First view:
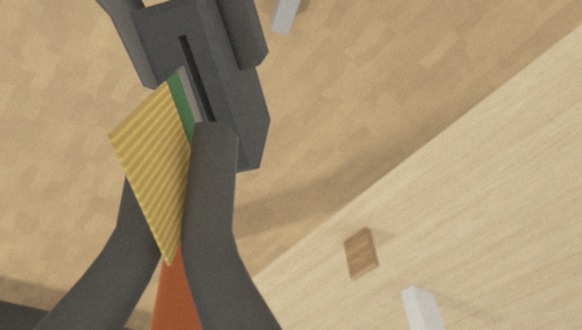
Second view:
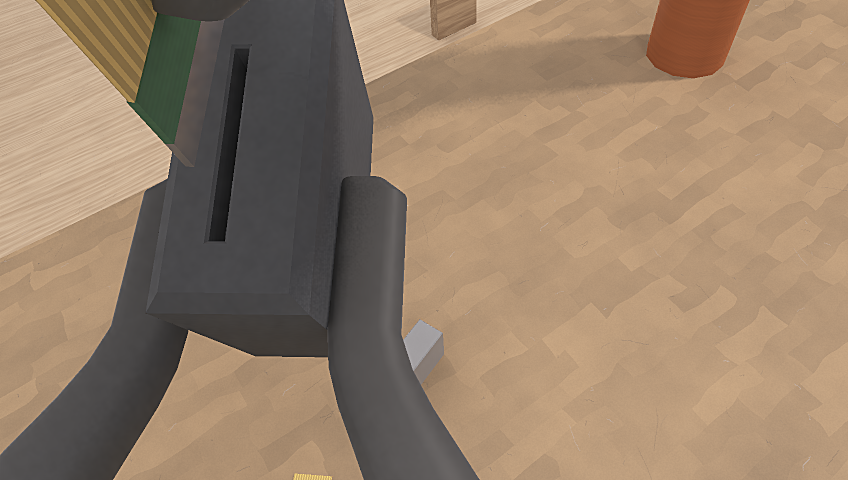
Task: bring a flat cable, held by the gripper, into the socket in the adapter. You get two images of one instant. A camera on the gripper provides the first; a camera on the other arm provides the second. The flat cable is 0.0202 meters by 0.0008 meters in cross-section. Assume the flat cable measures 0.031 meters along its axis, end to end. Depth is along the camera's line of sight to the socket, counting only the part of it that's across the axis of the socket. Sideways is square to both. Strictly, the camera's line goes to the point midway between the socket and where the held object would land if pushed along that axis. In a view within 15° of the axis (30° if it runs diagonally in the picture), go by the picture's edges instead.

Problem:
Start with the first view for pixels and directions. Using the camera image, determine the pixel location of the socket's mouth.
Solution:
[199, 87]

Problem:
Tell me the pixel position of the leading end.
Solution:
[199, 116]

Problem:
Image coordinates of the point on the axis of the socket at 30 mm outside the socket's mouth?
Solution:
[149, 147]

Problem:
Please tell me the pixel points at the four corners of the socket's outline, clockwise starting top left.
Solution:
[177, 37], [185, 35], [219, 133], [213, 135]

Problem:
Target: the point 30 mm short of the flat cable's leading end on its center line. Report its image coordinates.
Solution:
[145, 199]

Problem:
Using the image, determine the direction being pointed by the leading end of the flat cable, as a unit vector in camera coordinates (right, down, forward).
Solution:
[0.04, -0.47, 0.88]

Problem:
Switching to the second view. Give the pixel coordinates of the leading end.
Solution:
[210, 65]

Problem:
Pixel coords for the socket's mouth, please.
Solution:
[229, 138]

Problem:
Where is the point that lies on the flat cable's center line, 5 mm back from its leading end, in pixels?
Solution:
[188, 28]

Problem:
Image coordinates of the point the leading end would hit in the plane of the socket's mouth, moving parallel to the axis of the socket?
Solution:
[234, 101]

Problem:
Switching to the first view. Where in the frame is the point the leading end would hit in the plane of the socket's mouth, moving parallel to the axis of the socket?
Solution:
[206, 106]

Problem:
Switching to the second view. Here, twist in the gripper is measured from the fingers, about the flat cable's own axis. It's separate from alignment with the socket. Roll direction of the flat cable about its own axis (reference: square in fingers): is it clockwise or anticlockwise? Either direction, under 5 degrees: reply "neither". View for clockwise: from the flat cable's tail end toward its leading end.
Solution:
Anticlockwise

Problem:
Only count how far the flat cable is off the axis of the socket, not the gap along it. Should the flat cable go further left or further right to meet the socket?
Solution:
left

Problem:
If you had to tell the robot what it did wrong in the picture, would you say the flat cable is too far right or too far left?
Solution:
I'd say it's too far right.

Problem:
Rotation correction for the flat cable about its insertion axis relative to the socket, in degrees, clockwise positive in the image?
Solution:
-2

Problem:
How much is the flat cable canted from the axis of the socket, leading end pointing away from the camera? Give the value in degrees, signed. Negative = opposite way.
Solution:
-1

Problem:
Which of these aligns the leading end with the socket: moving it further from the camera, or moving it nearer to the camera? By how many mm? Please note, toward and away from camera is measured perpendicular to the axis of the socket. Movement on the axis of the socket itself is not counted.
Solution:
Nearer, 3.2 mm

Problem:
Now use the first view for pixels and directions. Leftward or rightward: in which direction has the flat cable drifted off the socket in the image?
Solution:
Rightward

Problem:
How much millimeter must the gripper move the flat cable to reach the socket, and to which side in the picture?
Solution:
0.9 mm to the left
